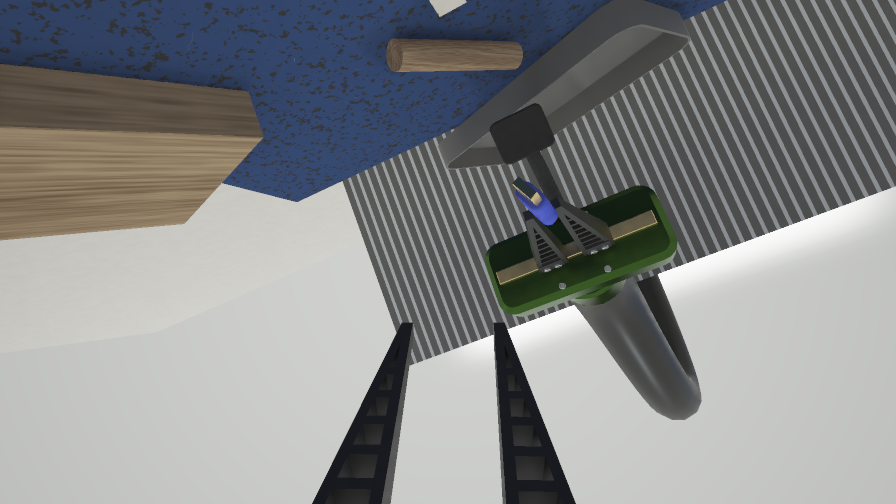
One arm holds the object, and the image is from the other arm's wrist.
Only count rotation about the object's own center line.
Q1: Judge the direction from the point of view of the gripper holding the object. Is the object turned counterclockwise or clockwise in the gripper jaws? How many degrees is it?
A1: clockwise, 26°
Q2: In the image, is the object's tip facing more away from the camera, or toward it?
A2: toward
